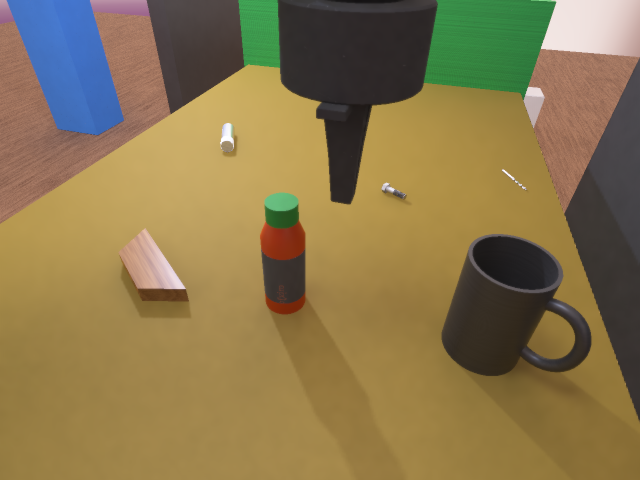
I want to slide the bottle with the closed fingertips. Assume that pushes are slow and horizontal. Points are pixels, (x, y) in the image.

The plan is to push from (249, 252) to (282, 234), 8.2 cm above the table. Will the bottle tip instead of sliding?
Yes.
